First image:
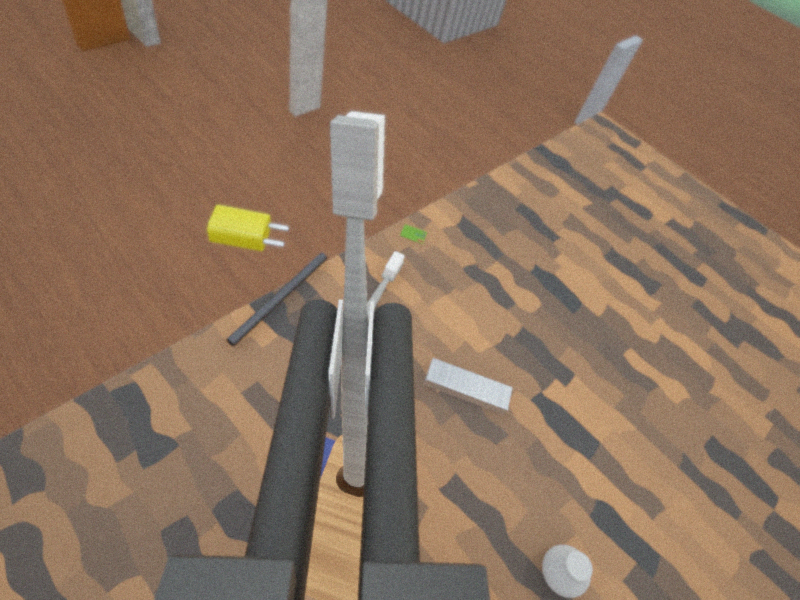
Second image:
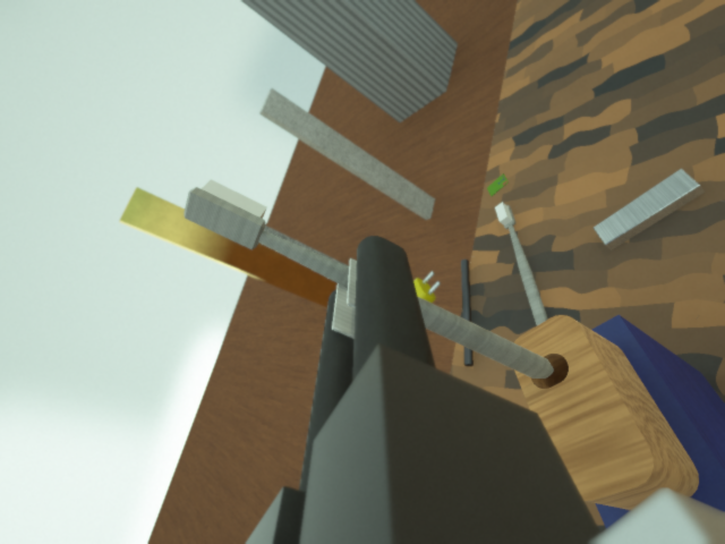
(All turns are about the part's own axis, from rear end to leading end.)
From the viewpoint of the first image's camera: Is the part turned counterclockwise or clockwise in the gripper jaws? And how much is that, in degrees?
clockwise, 13.7 degrees
